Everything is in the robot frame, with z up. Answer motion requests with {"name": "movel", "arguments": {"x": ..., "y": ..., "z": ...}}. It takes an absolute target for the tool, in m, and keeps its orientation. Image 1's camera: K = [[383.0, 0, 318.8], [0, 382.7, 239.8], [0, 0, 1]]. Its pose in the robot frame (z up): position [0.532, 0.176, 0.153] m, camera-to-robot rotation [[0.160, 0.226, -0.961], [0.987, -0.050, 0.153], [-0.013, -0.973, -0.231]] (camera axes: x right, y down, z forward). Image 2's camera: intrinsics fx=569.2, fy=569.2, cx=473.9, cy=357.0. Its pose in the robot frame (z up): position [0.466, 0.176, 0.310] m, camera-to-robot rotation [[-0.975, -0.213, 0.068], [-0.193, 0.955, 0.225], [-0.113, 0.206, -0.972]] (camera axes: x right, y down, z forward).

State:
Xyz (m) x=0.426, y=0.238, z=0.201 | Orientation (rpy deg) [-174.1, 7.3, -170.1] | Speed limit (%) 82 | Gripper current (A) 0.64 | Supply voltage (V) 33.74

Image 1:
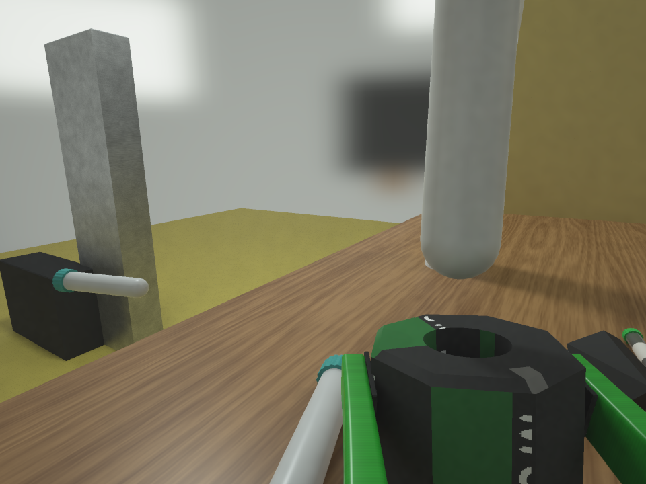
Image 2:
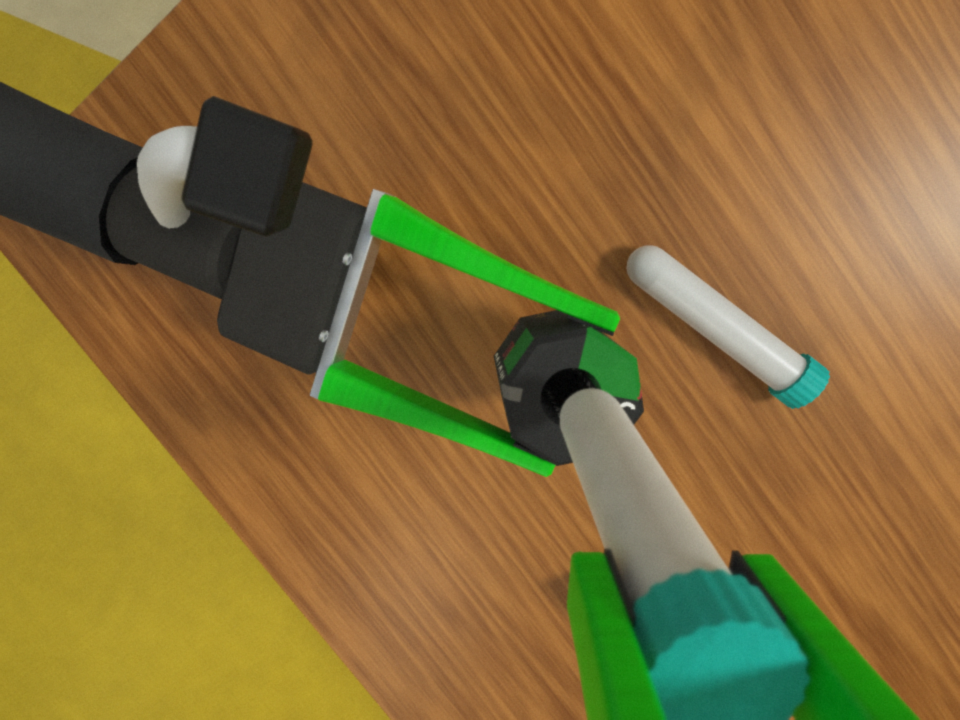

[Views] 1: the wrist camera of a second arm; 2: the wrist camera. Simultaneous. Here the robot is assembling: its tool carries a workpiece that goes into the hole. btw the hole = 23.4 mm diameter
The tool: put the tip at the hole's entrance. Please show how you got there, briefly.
Now at x=0.426, y=0.238, z=0.201
Move by x=0.004, y=0.002, z=-0.018
x: 0.426 + 0.004 = 0.430
y: 0.238 + 0.002 = 0.240
z: 0.201 - 0.018 = 0.183
Answer: {"name": "movel", "arguments": {"x": 0.430, "y": 0.240, "z": 0.183}}

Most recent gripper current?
0.64 A
